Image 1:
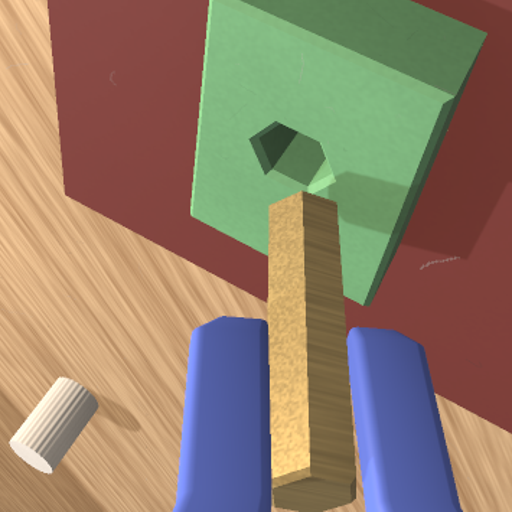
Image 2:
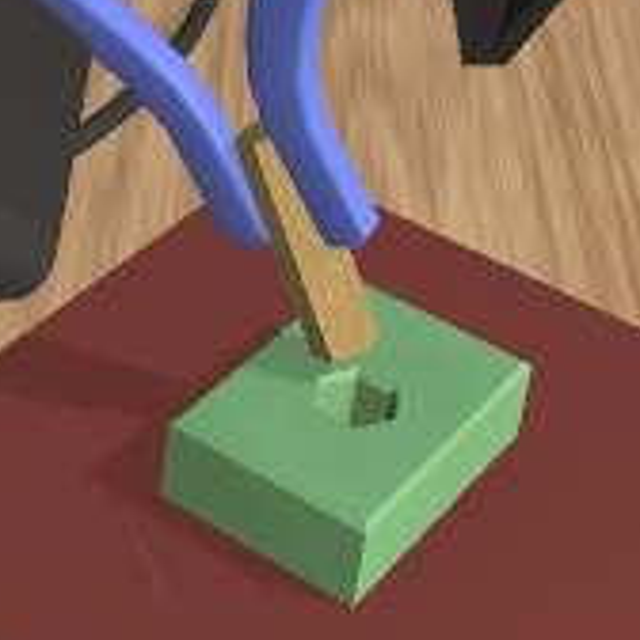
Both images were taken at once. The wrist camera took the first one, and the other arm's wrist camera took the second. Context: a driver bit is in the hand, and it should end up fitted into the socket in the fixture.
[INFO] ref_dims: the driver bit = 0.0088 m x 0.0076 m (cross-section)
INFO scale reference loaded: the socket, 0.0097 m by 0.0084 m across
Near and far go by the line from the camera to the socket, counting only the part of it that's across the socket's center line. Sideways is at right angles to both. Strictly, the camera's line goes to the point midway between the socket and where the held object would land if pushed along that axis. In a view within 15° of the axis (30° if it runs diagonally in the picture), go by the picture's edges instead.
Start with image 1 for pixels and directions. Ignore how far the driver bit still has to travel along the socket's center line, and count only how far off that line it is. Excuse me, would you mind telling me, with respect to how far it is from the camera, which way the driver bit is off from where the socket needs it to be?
Too far from the camera

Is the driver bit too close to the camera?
No.

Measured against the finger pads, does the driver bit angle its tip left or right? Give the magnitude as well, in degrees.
0°

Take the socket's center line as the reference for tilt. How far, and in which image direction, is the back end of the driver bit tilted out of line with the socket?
25° to the right

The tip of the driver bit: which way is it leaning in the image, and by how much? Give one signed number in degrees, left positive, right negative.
25°

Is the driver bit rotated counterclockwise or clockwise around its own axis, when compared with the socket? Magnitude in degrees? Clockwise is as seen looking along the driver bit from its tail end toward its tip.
clockwise, 18°

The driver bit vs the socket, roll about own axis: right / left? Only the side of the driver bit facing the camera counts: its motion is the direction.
right
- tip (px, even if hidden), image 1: (303,212)
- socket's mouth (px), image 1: (292,159)
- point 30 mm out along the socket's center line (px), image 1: (140,380)
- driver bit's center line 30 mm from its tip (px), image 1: (311,487)
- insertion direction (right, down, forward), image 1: [0.43, -0.57, 0.70]
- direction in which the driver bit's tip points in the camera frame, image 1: [-0.04, -0.64, 0.77]
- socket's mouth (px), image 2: (356,397)
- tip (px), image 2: (346,348)
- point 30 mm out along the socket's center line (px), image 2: (391,195)
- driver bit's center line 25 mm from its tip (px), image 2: (281,169)
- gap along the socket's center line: 3.6 mm
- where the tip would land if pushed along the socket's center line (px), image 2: (343,371)
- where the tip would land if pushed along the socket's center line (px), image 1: (317,191)

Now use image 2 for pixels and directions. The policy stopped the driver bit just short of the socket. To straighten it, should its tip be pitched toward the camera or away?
Its tip should be pitched away from the camera.

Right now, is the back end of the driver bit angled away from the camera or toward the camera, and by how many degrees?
Away from the camera, 8 degrees
